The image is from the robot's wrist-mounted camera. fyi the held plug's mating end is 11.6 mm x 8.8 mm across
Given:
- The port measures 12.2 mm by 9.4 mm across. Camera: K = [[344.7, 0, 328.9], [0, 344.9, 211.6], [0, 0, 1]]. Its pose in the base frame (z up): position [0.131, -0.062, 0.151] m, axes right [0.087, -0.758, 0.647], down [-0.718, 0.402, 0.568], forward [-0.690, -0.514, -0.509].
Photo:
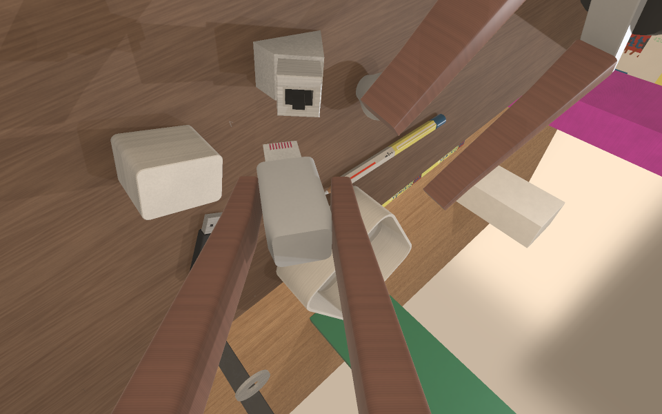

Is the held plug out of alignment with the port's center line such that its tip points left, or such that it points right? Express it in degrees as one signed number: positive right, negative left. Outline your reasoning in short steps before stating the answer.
Tip at (280, 150)
30 mm back along its center line: (293, 208)
If it were straight, that would be at (277, 209)
The difference has a component of 16.7 px right
At about 3.49 px/mm, that's 16.7 / 3.49 = 4.8 mm
Its tail end leans asin(4.8 / 30) = 9° that way, so its tip points left
So: -9
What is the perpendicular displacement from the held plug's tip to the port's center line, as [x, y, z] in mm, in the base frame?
[0.0, -5.4, 4.0]
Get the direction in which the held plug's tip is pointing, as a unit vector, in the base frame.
[0.00, -0.46, -0.89]
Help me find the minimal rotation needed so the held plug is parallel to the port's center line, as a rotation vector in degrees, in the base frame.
[-9, 0, 0]
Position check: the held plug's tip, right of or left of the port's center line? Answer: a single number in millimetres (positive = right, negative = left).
-6.7
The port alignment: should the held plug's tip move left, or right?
right
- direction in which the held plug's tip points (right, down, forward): [-0.23, -0.69, 0.69]
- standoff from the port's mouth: 41.1 mm
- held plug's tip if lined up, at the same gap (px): (299, 150)
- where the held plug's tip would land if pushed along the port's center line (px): (283, 96)
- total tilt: 9°
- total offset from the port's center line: 6.7 mm
